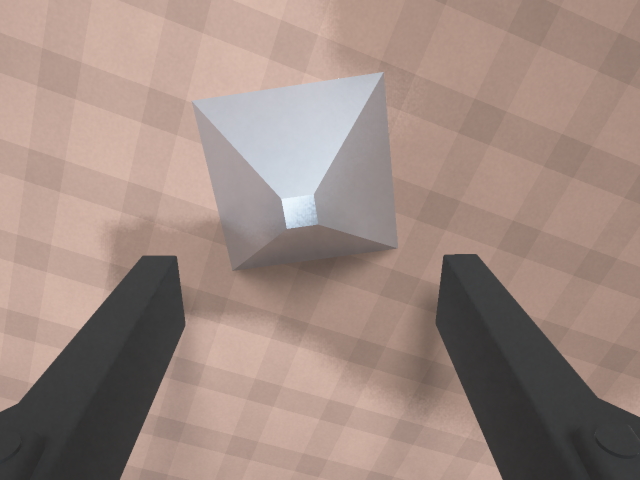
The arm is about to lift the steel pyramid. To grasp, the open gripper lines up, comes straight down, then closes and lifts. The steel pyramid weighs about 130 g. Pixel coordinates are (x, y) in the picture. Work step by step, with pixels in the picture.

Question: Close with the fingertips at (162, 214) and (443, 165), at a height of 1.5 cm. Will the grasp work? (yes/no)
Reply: Way in: clear.
The fingers overlap it by 0.8 cm from their tips.
They meet a corner or a slope.
That's too steep for friction to hold.
Answer: no
